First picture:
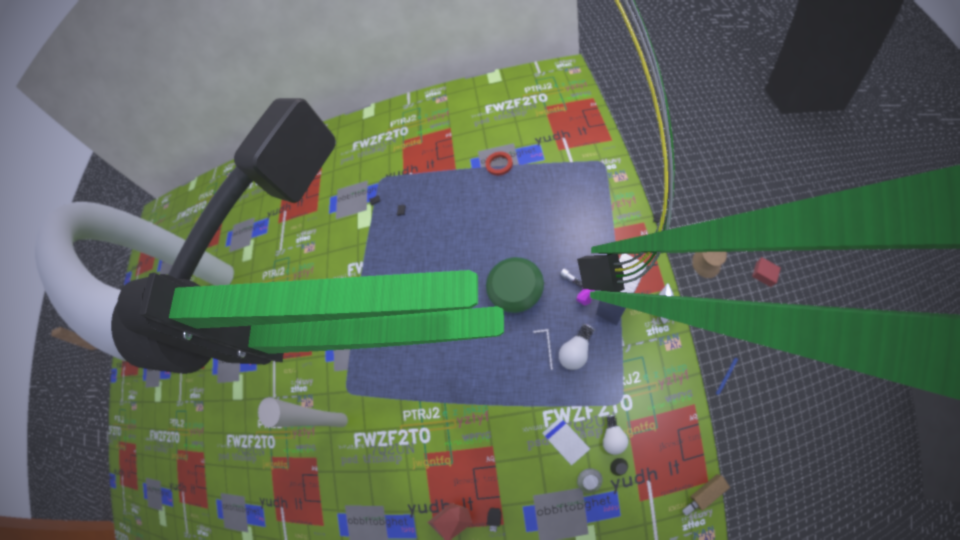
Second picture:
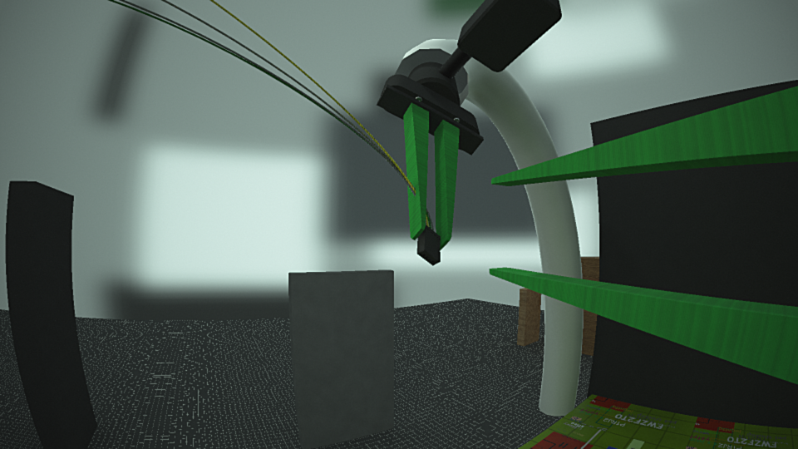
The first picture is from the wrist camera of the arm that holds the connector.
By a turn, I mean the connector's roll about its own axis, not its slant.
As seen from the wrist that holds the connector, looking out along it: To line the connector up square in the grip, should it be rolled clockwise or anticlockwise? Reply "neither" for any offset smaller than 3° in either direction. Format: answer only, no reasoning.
Clockwise

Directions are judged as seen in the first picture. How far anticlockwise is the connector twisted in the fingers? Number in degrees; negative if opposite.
17

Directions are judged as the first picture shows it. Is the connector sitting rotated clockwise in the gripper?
No

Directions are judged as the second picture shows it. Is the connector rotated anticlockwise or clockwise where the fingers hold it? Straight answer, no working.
Clockwise
